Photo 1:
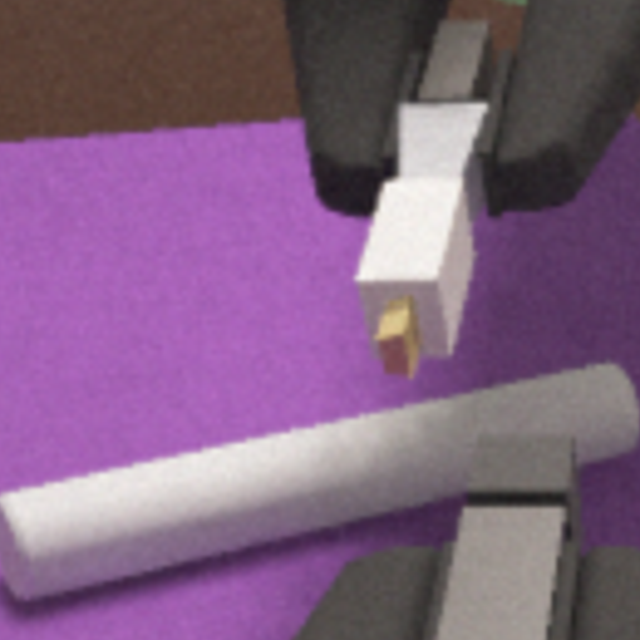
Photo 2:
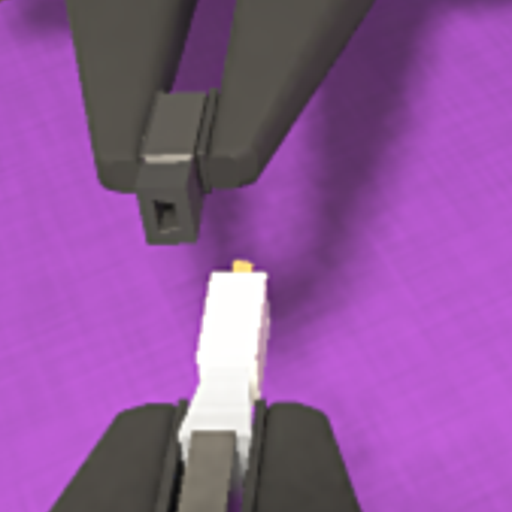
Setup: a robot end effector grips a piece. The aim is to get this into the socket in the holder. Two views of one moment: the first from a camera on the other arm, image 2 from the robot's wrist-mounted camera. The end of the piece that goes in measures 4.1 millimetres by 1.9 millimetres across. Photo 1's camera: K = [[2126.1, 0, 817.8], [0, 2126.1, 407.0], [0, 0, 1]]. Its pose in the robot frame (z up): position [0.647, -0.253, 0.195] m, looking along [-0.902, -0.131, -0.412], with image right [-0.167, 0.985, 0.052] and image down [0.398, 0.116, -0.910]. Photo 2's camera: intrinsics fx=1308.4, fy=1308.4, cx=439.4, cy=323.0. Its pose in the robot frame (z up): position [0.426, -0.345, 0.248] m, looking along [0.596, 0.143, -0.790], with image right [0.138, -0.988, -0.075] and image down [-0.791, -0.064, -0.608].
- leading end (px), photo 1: [394, 356]
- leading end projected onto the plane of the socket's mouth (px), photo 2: [254, 206]
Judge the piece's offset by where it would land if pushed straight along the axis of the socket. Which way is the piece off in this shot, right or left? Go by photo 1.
It's off to the left.
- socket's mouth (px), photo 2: [166, 216]
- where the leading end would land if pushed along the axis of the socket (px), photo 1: [362, 475]
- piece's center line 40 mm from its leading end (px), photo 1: [467, 83]
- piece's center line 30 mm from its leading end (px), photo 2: [217, 464]
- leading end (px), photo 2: [244, 273]
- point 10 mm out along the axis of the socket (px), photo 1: [546, 396]
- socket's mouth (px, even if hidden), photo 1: [531, 487]
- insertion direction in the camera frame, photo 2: [-0.03, -0.64, 0.77]
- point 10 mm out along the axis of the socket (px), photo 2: [154, 266]
